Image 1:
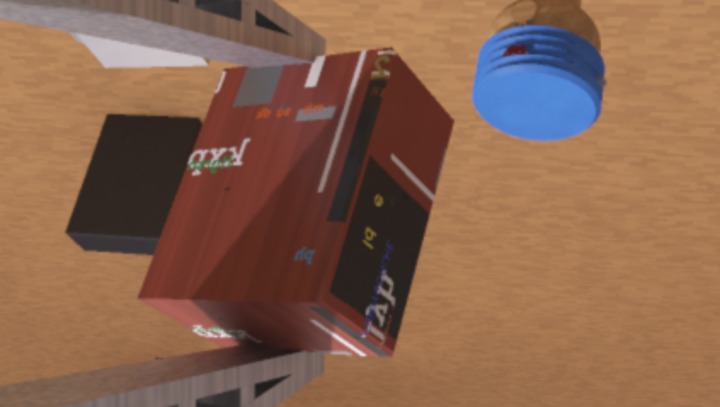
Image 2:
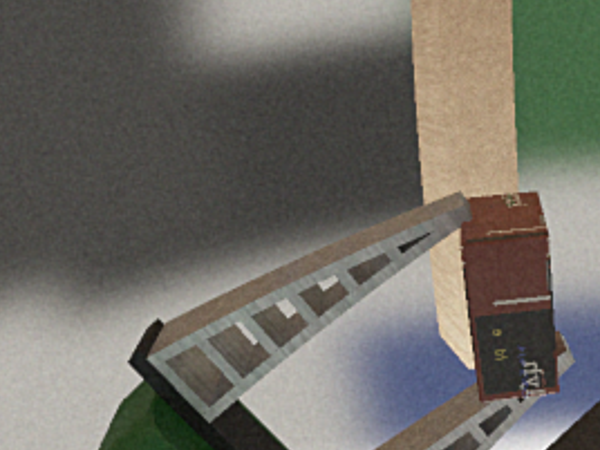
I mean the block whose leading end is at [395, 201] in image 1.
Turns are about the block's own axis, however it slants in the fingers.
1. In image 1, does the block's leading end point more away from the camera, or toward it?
Toward

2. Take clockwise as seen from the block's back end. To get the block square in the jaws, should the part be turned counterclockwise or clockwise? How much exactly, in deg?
Clockwise, 28°

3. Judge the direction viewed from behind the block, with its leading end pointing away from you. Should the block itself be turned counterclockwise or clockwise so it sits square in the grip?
Clockwise
